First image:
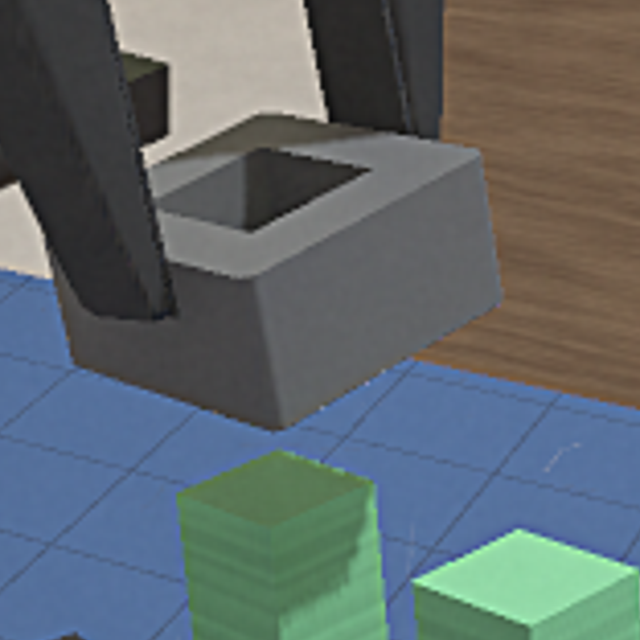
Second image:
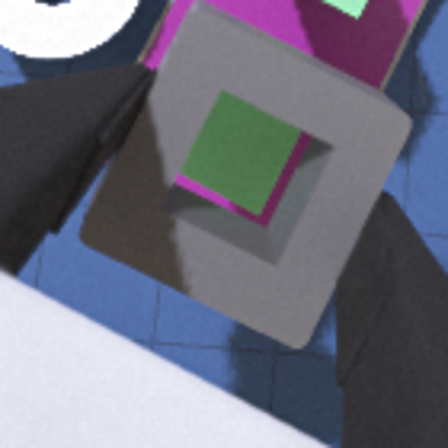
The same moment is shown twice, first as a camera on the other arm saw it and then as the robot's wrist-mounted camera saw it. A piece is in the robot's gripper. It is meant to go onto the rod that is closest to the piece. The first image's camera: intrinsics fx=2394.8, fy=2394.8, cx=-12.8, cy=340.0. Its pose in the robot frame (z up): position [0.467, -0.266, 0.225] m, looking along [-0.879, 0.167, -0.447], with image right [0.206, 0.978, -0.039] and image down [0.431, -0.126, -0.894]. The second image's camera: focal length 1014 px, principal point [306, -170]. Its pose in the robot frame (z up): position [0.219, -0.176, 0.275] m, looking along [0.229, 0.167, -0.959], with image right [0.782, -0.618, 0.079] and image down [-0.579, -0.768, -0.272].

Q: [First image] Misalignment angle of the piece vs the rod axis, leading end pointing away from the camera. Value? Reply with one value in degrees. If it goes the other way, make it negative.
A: 5
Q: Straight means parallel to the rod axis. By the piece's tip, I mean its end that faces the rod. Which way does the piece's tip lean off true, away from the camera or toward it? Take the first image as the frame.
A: Away
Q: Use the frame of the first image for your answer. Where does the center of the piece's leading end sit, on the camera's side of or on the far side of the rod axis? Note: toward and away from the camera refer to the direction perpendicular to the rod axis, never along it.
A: Camera's side
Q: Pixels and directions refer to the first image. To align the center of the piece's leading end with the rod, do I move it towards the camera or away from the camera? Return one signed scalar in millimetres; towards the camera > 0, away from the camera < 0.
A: -3.1
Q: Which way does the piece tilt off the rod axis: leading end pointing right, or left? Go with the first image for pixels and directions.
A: Right
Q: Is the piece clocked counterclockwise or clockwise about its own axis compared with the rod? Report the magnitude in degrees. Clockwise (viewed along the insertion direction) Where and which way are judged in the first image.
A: 0°
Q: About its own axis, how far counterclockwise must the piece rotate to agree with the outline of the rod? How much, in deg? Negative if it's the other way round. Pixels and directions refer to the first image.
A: 0
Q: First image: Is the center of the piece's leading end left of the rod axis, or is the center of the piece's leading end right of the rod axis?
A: Right
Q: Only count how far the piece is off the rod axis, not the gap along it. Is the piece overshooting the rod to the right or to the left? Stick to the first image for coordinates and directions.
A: right
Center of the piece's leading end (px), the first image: [283, 333]
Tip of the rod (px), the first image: [274, 486]
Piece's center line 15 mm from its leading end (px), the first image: [262, 220]
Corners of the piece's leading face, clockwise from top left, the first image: [66, 365], [289, 246], [510, 300], [277, 436]
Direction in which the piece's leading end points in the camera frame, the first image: [0.22, 0.89, 0.39]
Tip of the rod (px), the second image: [239, 151]
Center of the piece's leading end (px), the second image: [242, 149]
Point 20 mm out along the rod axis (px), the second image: [232, 172]
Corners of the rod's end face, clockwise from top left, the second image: [220, 87], [301, 130], [258, 215], [176, 171]
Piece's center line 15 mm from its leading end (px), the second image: [247, 170]
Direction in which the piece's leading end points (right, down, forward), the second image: [-0.11, 0.09, 0.99]
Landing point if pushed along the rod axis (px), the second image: [248, 129]
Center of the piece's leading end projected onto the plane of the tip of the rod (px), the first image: [299, 494]
